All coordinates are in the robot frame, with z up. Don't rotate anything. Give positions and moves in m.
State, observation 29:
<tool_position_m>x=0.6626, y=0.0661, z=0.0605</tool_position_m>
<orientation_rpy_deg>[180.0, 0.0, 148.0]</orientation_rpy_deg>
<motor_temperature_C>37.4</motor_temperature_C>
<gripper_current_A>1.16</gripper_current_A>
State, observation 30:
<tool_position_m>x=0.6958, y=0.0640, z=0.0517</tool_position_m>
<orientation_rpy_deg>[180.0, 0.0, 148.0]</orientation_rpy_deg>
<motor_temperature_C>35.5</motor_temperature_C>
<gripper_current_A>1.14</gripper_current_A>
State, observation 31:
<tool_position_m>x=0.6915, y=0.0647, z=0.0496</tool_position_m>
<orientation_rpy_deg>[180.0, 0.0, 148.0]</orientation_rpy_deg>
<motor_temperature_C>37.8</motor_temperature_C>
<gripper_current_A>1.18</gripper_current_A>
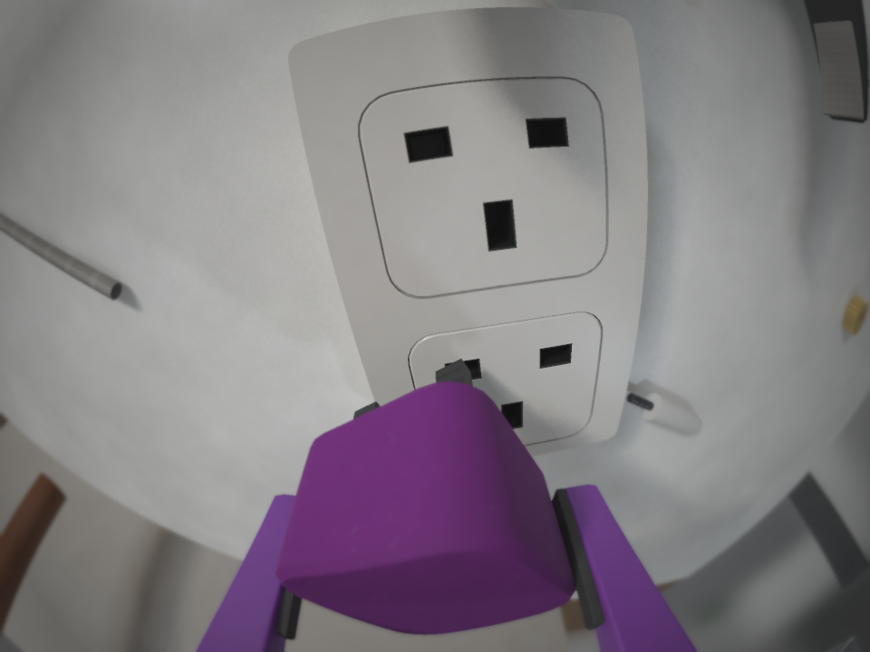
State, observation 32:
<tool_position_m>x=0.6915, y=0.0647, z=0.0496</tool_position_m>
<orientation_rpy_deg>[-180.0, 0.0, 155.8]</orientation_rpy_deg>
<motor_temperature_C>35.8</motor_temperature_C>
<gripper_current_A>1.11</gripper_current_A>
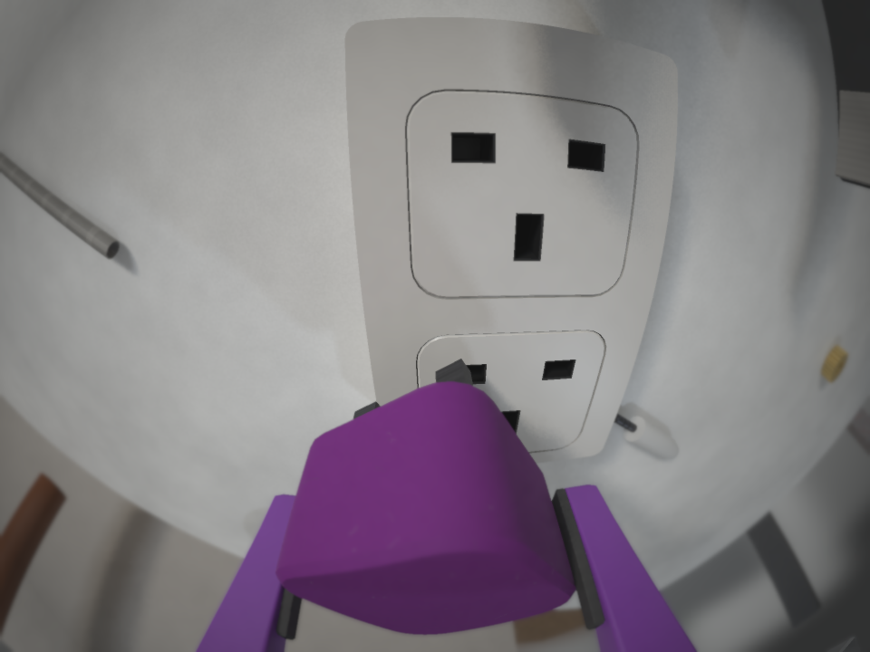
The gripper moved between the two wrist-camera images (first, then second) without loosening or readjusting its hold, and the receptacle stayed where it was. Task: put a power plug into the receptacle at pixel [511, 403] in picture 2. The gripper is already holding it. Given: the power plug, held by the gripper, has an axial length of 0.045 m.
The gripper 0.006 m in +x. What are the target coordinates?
x=0.6975, y=0.0647, z=0.0496
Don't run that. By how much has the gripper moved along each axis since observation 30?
x=-0.0043, y=0.0007, z=-0.0021
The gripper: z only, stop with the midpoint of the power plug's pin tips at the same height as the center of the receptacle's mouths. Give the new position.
x=0.6915, y=0.0647, z=0.0454
